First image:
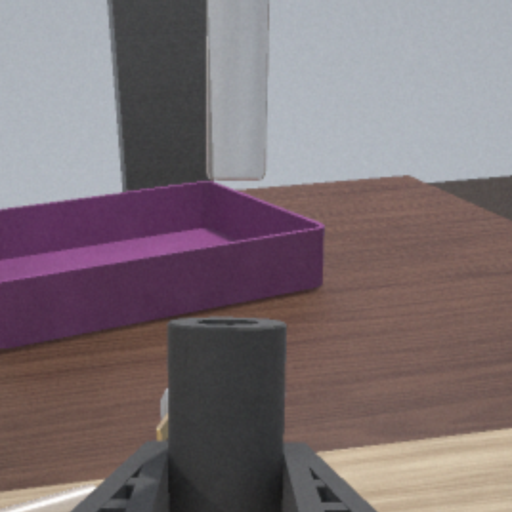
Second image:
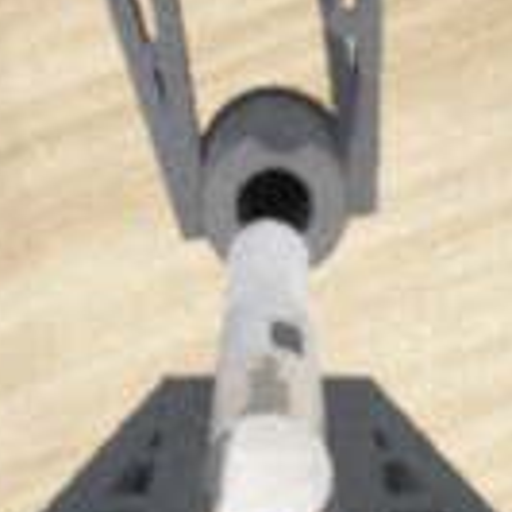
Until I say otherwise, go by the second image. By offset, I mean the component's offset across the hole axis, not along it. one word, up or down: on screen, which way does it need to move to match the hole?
up
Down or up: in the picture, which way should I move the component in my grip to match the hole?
up
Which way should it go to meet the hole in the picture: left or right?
Right
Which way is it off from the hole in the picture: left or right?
Left
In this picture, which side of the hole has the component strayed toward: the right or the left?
It has strayed toward the left.
